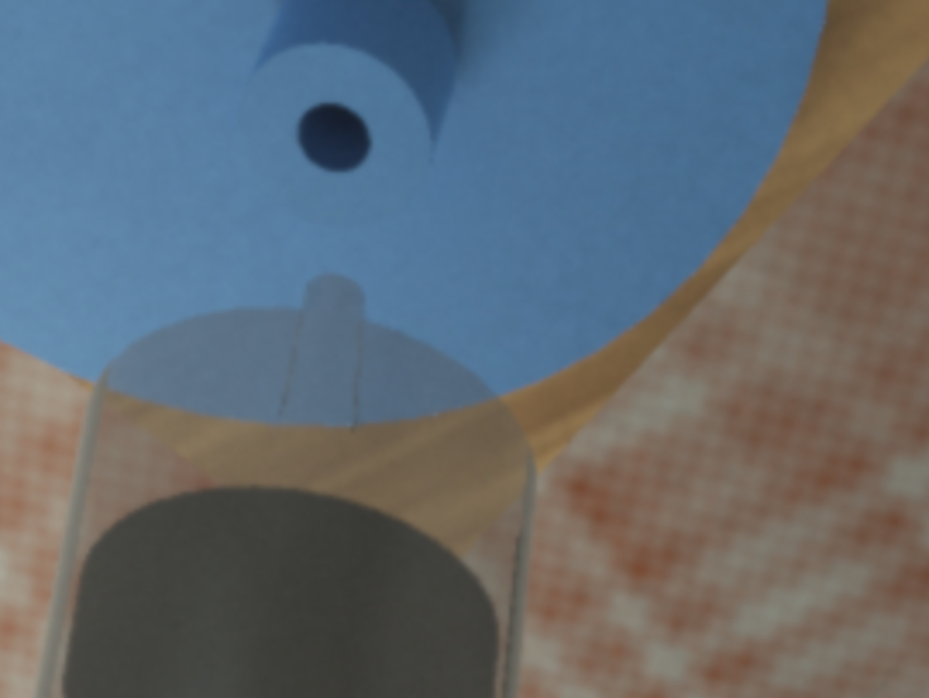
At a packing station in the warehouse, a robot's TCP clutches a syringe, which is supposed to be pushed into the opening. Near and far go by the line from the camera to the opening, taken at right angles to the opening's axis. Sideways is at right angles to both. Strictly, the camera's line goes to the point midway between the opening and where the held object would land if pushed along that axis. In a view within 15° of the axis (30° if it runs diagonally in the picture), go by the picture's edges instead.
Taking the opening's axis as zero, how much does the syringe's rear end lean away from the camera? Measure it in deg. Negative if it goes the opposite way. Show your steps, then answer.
Tip at (334, 294)
20 mm back along its center line: (295, 591)
If it were straight, that would be at (265, 493)
The difference has a component of 93.0 px further from the camera
At about 16.32 px/mm, that's 93.0 / 16.32 = 5.7 mm
Its rear end leans asin(5.7 / 20) = 17° that way, so its tip points nearer to the camera
So: 17
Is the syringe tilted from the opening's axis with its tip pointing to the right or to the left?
Left
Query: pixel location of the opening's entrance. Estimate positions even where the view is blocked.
(334, 137)
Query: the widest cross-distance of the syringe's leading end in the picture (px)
59 px
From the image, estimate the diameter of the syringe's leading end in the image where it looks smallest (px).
40 px
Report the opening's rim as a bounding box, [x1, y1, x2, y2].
[297, 102, 370, 172]
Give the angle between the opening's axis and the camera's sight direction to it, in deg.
28 degrees
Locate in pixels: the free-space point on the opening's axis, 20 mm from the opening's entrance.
(270, 307)
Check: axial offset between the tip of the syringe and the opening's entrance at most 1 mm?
No
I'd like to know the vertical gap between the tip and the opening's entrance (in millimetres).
17.2 mm
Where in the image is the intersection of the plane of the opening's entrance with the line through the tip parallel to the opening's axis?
(385, 149)
